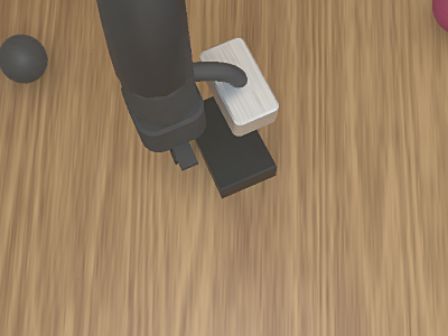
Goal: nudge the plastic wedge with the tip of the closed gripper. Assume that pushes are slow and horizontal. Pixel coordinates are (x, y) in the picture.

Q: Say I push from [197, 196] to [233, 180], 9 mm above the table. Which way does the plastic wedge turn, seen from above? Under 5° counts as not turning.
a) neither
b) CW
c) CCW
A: c
